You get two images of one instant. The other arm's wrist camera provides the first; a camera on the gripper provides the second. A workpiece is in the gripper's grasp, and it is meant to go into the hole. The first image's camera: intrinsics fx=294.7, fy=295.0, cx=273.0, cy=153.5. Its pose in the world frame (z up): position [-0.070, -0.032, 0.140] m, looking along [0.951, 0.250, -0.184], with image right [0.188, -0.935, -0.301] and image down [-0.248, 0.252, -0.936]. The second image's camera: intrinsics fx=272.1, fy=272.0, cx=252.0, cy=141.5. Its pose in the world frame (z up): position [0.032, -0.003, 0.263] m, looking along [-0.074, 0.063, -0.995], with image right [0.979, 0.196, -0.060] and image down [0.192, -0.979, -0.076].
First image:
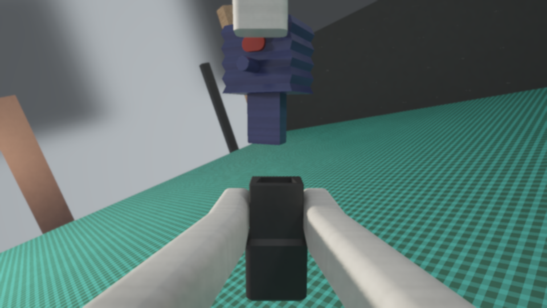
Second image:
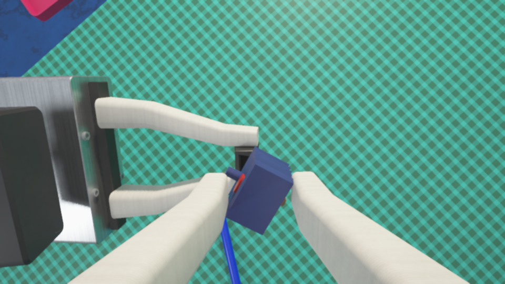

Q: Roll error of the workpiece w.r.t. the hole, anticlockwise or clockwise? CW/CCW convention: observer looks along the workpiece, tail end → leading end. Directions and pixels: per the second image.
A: clockwise
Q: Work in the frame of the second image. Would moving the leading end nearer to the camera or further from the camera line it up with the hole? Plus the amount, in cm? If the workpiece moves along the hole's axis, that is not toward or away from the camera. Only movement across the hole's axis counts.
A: further, 0.3 cm
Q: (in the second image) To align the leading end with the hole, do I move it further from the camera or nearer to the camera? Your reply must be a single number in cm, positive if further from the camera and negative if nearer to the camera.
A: 0.3
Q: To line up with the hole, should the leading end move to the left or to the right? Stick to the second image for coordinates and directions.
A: left
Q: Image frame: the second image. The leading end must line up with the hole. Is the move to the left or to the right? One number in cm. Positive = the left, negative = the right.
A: 0.6
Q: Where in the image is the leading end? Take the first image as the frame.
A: (268, 143)
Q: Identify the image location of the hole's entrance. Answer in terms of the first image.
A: (276, 179)
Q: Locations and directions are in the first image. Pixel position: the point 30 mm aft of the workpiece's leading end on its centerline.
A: (268, 53)
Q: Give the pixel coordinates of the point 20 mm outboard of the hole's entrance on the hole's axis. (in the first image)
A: (276, 118)
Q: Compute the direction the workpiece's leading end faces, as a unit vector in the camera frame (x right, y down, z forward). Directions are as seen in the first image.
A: [0.00, 0.99, 0.15]
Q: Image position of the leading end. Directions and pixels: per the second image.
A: (258, 167)
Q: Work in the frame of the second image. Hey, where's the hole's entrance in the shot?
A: (245, 165)
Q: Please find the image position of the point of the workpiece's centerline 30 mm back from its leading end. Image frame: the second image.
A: (258, 191)
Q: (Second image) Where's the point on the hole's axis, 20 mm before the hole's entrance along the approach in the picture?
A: (244, 178)
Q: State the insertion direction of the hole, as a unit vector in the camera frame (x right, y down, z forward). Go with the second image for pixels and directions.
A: [0.01, -0.23, 0.97]
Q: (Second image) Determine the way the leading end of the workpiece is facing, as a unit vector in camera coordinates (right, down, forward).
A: [0.01, -0.23, 0.97]
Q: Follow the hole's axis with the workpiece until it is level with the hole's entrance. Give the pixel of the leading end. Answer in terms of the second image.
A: (257, 161)
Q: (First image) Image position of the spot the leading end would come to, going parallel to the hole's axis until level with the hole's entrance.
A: (268, 175)
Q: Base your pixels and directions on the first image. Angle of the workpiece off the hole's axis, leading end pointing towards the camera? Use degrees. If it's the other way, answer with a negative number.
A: 0
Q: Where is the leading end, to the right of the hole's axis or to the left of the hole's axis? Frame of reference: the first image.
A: left
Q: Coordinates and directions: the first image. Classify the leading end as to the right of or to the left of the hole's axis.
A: left
